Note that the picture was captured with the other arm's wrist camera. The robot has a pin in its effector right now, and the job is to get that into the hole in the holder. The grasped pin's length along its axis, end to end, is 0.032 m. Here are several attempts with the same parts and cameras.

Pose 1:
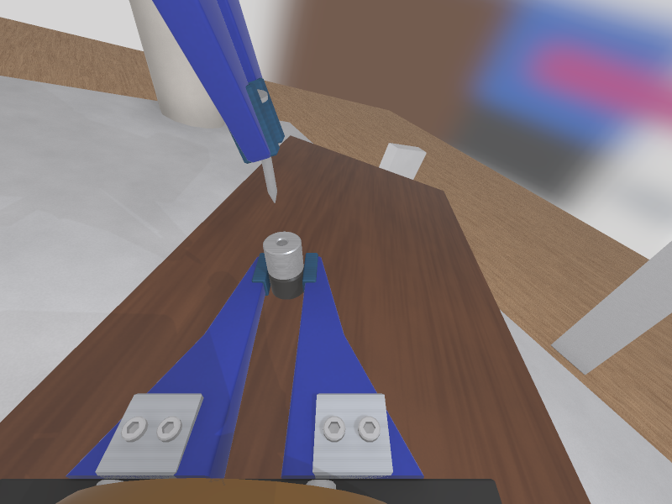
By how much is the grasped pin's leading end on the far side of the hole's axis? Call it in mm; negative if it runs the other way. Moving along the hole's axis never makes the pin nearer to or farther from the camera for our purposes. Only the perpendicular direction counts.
-1
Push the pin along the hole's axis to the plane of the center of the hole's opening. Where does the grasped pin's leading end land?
(280, 243)
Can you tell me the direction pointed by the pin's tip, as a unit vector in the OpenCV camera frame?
[-0.01, 0.67, 0.74]

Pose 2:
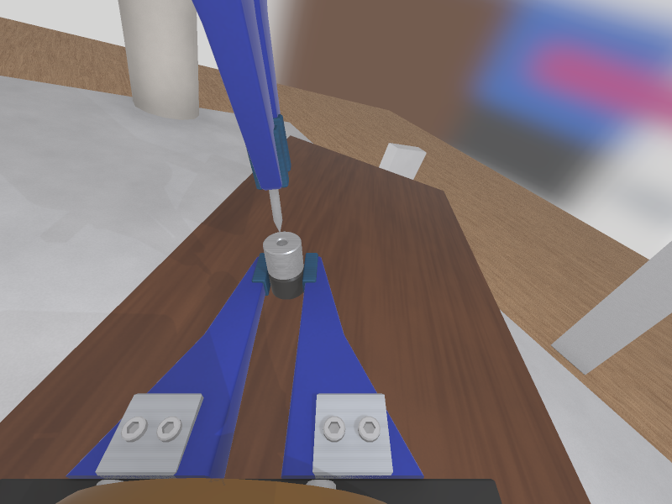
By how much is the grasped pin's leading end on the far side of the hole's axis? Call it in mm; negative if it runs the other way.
-3
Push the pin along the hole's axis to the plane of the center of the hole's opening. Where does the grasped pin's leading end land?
(282, 246)
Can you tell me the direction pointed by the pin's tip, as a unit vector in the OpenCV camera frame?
[0.01, 0.80, 0.59]

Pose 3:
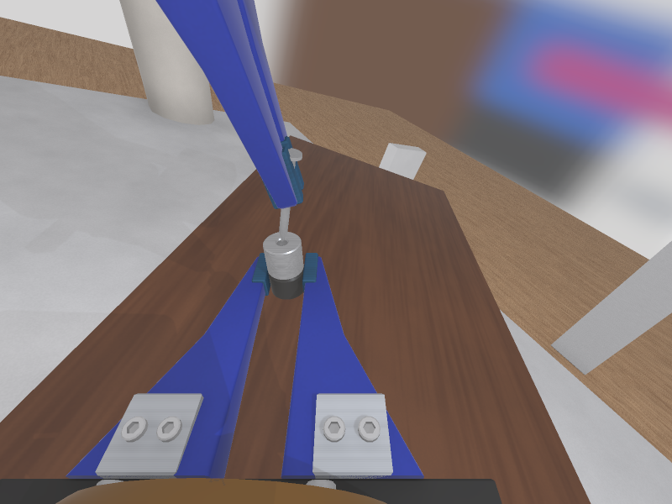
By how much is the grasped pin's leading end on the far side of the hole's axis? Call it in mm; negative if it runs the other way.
-2
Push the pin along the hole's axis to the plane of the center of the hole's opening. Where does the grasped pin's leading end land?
(282, 244)
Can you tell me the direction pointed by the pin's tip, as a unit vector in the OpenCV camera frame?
[-0.20, 0.74, 0.64]

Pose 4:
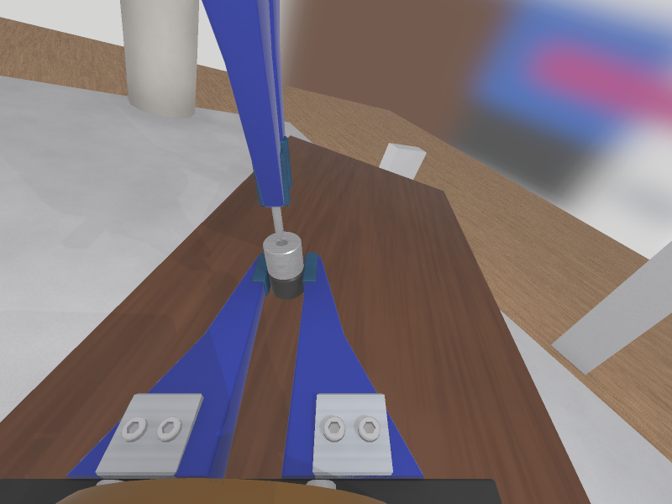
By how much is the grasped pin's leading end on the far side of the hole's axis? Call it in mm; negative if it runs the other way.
0
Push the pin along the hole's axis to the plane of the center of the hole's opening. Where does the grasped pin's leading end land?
(281, 242)
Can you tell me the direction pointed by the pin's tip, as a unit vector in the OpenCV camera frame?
[0.00, 0.78, 0.63]

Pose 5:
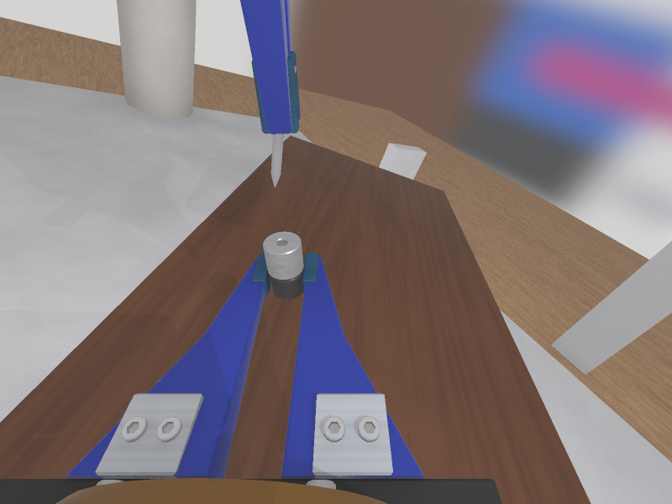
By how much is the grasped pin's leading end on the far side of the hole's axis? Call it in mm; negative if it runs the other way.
-2
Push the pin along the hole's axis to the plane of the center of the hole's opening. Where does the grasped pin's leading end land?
(283, 245)
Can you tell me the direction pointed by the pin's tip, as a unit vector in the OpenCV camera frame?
[-0.19, 0.75, 0.63]

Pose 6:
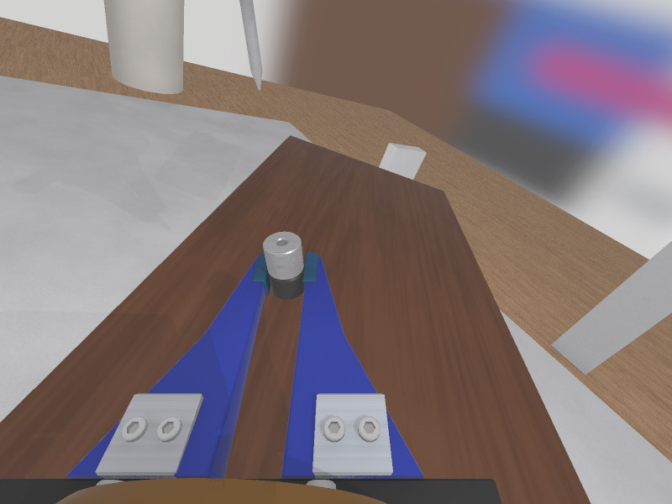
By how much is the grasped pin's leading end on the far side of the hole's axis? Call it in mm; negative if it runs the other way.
0
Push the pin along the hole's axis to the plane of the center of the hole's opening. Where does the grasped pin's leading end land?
(282, 241)
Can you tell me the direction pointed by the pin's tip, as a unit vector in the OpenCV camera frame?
[0.00, 0.78, 0.63]

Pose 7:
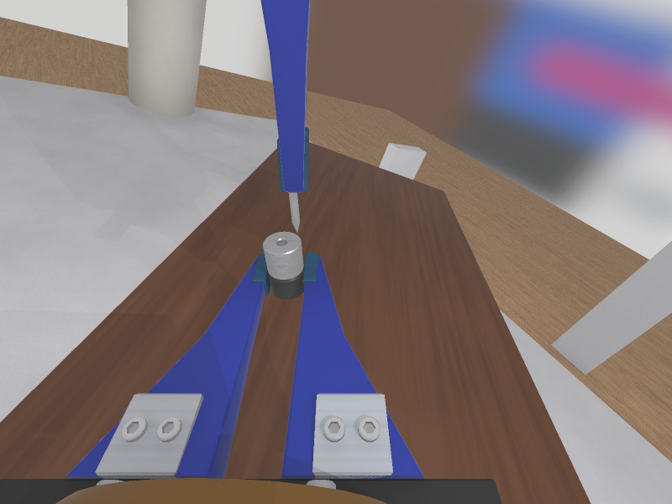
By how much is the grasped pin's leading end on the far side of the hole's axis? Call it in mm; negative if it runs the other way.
3
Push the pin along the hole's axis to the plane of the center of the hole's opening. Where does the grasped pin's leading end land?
(297, 234)
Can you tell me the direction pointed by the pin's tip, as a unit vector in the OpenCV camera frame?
[0.01, 0.82, 0.57]
